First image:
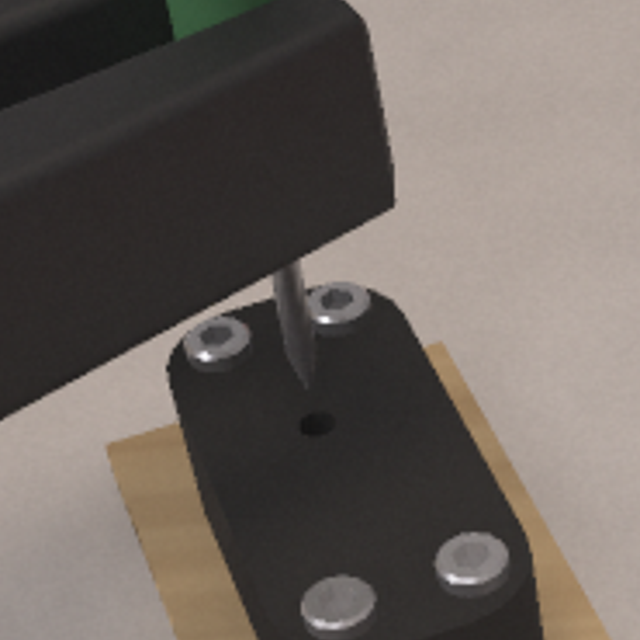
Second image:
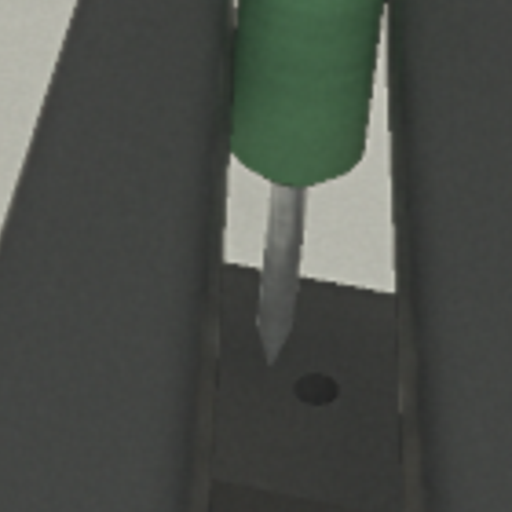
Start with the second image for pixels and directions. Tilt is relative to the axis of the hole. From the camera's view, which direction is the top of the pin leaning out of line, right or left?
Right
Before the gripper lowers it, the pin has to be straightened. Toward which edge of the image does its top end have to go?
Left
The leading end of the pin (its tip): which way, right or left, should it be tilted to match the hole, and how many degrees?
Right, 3°
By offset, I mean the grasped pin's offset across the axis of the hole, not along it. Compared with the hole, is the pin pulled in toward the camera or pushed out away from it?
Pushed out
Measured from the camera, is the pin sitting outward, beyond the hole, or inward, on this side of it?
Outward
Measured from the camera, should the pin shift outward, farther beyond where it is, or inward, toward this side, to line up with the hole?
Inward
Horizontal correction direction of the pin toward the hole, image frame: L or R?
R
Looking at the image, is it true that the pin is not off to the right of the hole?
Yes
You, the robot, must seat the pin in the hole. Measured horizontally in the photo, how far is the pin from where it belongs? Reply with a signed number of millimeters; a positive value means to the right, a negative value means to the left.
-3.5 mm
